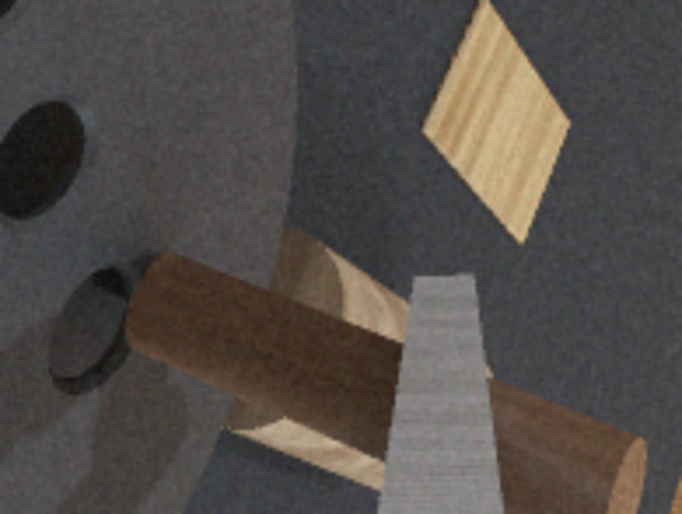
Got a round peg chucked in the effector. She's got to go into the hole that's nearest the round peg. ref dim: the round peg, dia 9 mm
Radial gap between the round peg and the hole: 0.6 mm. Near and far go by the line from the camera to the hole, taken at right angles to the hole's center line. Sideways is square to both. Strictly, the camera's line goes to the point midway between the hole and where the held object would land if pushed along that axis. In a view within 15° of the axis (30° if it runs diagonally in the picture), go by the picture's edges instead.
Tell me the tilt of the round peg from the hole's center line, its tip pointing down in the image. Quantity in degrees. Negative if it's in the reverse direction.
+1
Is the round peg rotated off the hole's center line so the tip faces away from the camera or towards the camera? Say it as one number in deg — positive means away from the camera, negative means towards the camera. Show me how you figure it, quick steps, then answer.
If it were straight, the round peg would be seen about 53° from end-on
It's seen about 56° from end-on
Its back end leans 56 - 53 = 3° away from the camera, so its tip points towards the camera
Final answer: -3
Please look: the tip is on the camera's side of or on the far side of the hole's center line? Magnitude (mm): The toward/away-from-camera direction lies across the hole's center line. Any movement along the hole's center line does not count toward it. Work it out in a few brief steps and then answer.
Tip at (158, 301), hole at (99, 327)
Gap along the axis ≈ 2.2 mm
Pushed straight in, it lands at (141, 294)
Its miss has a component of 23.3 px away from the camera
Scale that way ≈ 6.56 px/mm
Offset = 23.3 / 6.56 = 3.6 mm
Final answer: far side, 3.6 mm
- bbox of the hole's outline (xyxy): [55, 271, 139, 385]
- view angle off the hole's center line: 52°
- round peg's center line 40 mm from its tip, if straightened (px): (530, 473)
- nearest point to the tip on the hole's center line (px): (115, 335)
